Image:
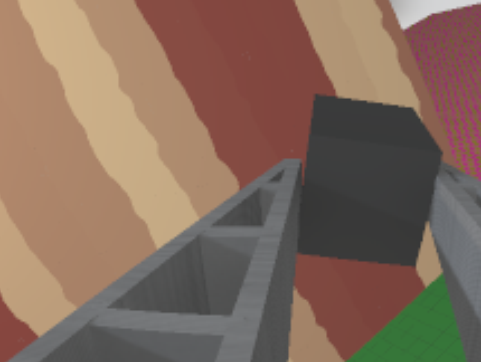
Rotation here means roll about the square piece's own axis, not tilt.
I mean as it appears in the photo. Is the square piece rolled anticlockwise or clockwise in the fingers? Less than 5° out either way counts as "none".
clockwise

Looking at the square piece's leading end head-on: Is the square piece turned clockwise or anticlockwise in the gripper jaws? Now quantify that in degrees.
anticlockwise, 8°

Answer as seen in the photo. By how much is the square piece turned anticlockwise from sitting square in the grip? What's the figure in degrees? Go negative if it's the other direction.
-8
